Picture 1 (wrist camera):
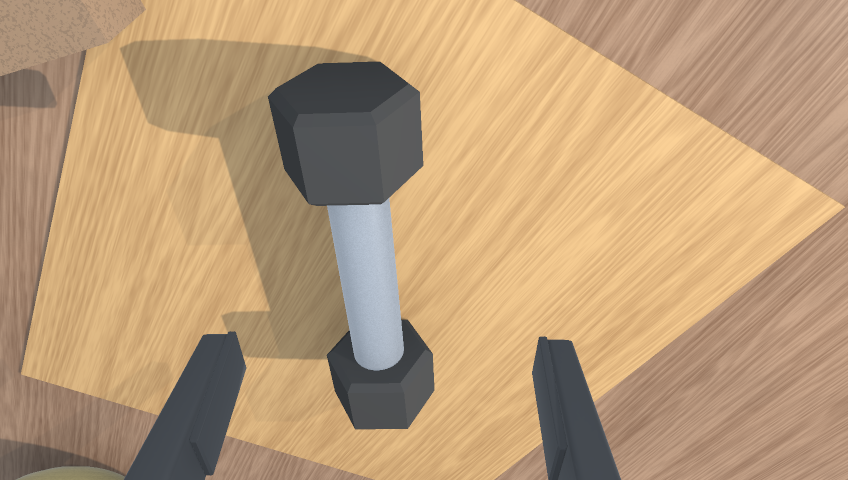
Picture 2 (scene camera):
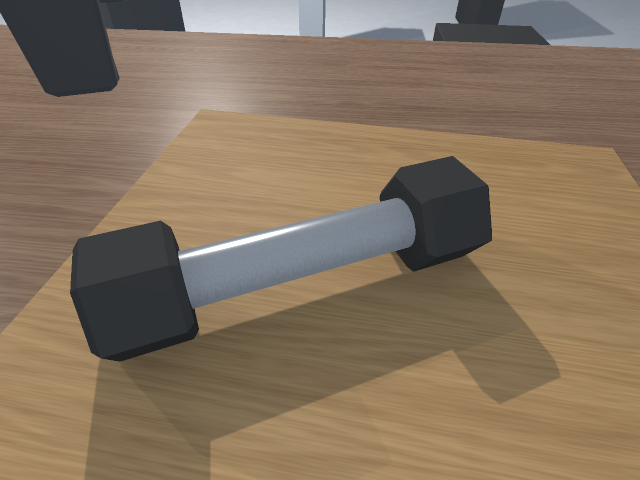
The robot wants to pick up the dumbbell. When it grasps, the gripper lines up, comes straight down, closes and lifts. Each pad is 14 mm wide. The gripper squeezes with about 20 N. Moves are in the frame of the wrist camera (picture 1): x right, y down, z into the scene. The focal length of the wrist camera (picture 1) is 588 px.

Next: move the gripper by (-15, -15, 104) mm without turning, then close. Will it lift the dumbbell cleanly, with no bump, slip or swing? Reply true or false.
true

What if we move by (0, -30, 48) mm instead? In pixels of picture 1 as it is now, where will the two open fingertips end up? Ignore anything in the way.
(286, 230) and (507, 233)

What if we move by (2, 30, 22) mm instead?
(271, 441) and (526, 445)

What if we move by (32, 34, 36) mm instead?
(380, 436) and (616, 440)

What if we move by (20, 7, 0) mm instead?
(321, 378) and (614, 383)

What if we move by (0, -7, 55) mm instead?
(291, 299) and (504, 302)

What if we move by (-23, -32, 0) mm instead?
(149, 219) and (442, 223)

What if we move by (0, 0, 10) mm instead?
(254, 342) and (528, 346)

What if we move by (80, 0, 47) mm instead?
(529, 322) and (752, 326)
